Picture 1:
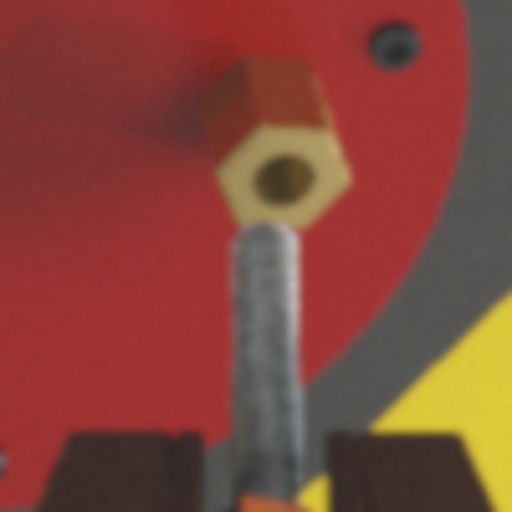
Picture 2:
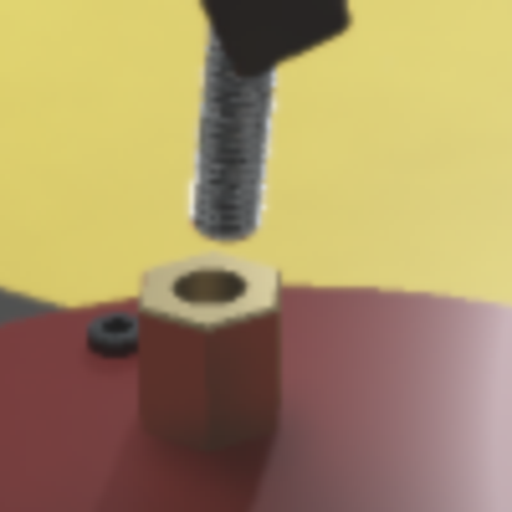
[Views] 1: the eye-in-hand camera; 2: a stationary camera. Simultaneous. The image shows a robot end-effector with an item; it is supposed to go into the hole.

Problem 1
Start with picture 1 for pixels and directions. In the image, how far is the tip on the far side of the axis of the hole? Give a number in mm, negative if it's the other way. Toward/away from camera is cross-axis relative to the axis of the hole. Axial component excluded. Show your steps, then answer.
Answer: Picture 1: tip at x=265, y=242, hole at x=283, y=180
Picture 2: tip at x=225, y=222, hole at x=209, y=287
Let g be the gap along the axis, d the offset away from picture 1's camera, and s the offset to the right in picture 1
s ≈ -3.2 mm
In picture 1 it looks 4.9 mm out along the axis: 0.65 g + 0.76 d + 0.01 s = 4.9
In picture 2 it looks 1.3 mm across the axis (right is positive): 0.94 d - 0.35 s = 1.3
Solving: g = 7.4 mm, d = 0.2 mm
Answer: +0.2

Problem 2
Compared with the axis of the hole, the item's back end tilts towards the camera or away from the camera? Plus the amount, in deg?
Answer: away, 1°

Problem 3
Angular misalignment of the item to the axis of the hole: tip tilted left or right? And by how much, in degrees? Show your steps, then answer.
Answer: Tip at x=265, y=242
20 mm back along its center line: x=265, y=414
If it were straight, that would be at x=304, y=401
The difference has a component of 42.0 px left
At about 11.8 px/mm, that's 42.0 / 11.8 = 3.6 mm
Its back end leans asin(3.6 / 20) = 10° that way, so its tip points right
Answer: right, 10°
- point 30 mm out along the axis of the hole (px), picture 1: x=347, y=412
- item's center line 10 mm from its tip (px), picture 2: x=235, y=119
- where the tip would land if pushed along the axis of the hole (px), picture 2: x=225, y=303
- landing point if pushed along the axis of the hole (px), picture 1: x=252, y=191
